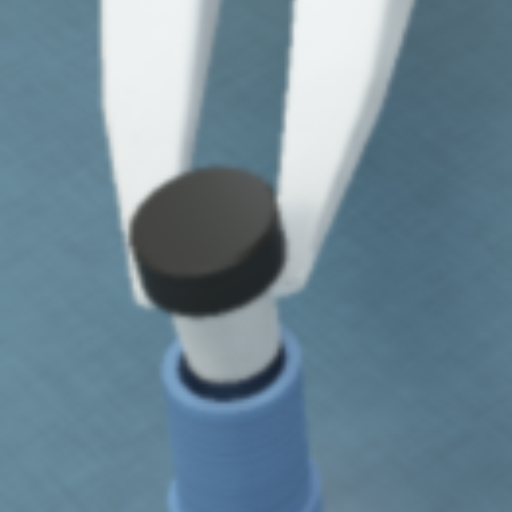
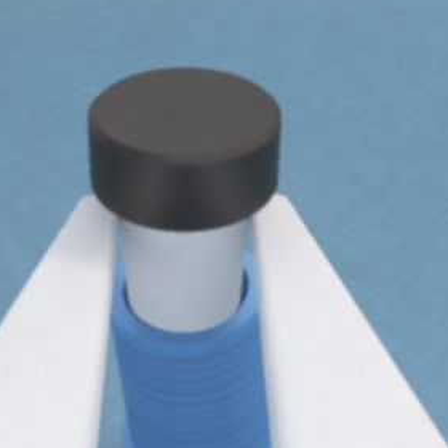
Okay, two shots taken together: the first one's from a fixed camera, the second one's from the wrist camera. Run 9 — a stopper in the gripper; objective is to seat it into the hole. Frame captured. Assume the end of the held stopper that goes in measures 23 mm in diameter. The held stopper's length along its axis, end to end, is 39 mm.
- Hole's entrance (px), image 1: [231, 362]
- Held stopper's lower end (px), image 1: [233, 346]
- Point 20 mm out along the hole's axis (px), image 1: [224, 292]
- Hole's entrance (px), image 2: [185, 285]
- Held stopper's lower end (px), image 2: [184, 293]
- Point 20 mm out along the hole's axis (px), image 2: [175, 199]
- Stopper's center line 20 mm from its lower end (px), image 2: [184, 203]
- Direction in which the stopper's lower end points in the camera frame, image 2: [0.00, 0.89, 0.46]
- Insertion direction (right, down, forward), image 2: [0.09, 0.86, 0.50]
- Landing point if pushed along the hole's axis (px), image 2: [184, 298]
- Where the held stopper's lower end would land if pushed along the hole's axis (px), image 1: [234, 350]

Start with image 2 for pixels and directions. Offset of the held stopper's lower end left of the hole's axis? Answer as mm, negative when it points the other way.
0.4

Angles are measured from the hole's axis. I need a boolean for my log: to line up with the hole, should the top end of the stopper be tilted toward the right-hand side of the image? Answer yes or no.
no

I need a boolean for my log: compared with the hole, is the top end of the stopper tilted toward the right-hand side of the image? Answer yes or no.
yes

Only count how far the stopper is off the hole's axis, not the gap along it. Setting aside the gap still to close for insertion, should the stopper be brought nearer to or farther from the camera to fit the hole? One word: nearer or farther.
farther

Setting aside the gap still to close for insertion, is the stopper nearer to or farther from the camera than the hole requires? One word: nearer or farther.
nearer

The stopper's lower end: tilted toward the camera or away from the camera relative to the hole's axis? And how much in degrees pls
Toward, 3°

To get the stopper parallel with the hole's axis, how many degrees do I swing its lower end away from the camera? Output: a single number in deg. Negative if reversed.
3

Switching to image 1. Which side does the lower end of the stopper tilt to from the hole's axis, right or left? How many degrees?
Right, 6°

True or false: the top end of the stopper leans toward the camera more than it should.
True

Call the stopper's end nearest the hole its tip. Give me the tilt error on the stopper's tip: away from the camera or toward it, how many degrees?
Away from the camera, 2°
